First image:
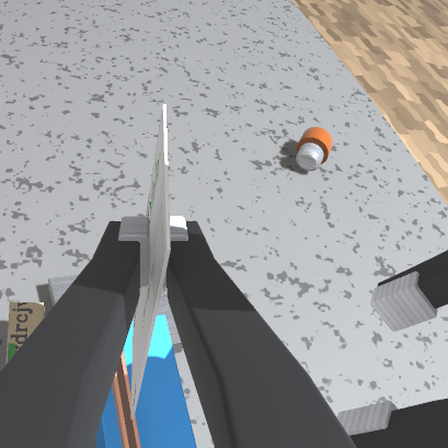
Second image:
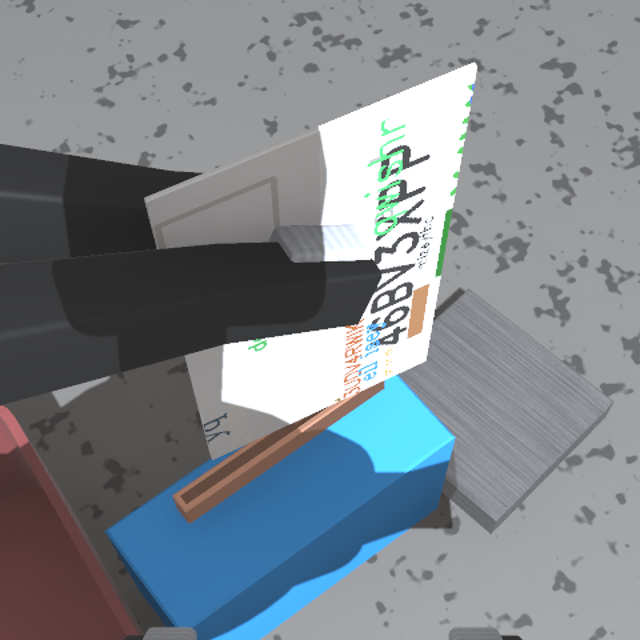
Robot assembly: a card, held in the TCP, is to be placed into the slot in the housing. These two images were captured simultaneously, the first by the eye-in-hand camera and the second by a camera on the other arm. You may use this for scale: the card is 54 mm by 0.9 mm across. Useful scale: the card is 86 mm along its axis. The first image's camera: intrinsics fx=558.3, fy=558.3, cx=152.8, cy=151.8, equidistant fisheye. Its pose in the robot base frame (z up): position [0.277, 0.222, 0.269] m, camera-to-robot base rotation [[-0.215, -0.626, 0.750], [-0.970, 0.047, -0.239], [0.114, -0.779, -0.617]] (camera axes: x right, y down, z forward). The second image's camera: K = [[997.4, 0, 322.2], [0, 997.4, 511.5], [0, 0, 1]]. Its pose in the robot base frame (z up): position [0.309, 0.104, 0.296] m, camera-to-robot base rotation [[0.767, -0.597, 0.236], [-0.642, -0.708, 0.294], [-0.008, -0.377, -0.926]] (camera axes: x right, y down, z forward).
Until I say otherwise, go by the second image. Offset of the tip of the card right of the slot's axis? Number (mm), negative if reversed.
9
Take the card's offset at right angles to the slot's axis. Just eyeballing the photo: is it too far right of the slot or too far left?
It's too far right.
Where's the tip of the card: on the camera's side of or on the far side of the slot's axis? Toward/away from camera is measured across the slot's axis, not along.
far side
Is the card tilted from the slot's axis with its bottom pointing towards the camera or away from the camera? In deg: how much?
0°
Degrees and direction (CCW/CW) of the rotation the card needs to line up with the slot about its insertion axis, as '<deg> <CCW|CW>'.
10 CCW
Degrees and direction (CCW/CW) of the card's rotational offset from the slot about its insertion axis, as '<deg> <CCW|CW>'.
10 CW
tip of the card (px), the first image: [133, 351]
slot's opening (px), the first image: [122, 384]
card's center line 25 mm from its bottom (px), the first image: [140, 311]
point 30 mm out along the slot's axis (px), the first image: [128, 340]
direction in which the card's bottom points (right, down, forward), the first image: [-0.12, 0.78, 0.62]
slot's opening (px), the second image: [281, 432]
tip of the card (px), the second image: [320, 408]
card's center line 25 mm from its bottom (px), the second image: [319, 350]
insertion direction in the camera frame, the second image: [0.01, 0.38, 0.93]
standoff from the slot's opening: 9 mm
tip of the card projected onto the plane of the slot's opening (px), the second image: [320, 427]
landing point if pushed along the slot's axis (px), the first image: [131, 364]
